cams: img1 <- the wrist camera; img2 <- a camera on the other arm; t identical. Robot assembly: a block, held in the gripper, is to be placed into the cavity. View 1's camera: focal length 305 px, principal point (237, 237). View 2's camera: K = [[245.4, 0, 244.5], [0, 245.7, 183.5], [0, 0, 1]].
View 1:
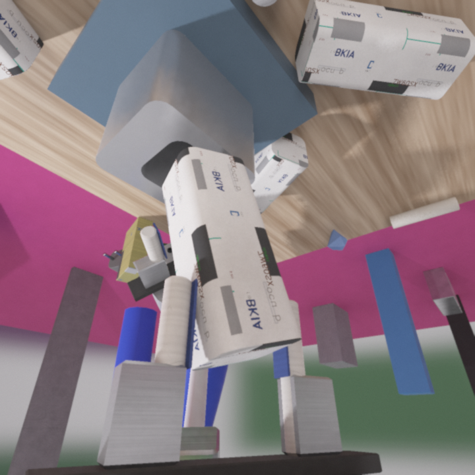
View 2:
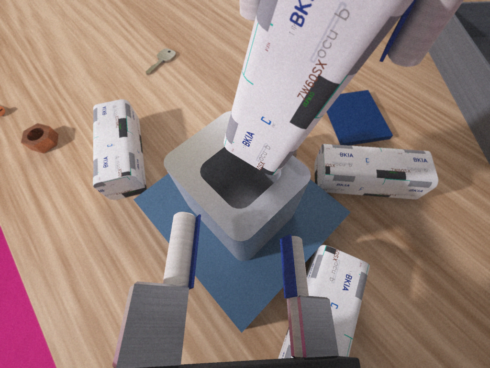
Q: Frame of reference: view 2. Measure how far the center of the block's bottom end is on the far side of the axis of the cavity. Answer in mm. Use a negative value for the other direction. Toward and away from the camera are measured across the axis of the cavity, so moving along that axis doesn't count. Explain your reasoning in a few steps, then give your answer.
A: View 2: tip at (261, 140), cavity at (240, 170)
View 1: tip at (202, 176), cavity at (183, 173)
Let g be the gap along the axis, d the offset away from view 2's camera, and s the offset to the right in view 2
s ≈ 11.9 mm
In view 2 it looks 15.9 mm out along the axis: 0.5 g + 0.86 d - 0.07 s = 15.9
In view 1 it looks -0.4 mm out along the axis: 0.74 g - 0.66 d - 0.12 s = -0.4
Solving: g = 12.3 mm, d = 12.3 mm
Answer: 12.3

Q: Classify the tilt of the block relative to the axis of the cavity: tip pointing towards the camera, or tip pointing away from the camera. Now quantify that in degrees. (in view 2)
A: 2° away

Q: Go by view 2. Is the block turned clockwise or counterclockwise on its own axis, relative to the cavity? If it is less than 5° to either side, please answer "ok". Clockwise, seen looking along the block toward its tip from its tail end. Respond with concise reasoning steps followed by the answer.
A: Across its tip, its midline runs from (235, 124) to (288, 156)
Matched to the cavity, that would run from (240, 119) to (282, 162)
So it's rolled about 18° counterclockwise
Answer: counterclockwise

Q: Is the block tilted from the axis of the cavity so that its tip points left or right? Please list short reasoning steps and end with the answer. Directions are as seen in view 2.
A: Tip at (261, 140)
50 mm back along its center line: (298, 66)
If it were straight, that would be at (266, 59)
The difference has a component of 32.0 px right
At about 2.67 px/mm, that's 32.0 / 2.67 = 12.0 mm
Its tail end leans asin(12.0 / 50) = 14° that way, so its tip points left
Answer: left

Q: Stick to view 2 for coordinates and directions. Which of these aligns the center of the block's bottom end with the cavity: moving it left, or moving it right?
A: left

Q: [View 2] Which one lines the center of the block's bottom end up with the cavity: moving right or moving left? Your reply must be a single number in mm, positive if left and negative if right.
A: 11.9
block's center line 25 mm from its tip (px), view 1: (212, 216)
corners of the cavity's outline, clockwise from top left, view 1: (135, 172), (178, 135), (232, 175), (187, 203)
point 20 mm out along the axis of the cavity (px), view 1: (180, 202)
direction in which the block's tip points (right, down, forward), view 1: [-0.24, -0.86, 0.46]
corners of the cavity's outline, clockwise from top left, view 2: (194, 170), (241, 133), (287, 171), (238, 214)
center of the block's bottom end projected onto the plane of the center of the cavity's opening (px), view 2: (260, 152)
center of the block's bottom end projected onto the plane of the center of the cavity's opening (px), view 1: (204, 158)
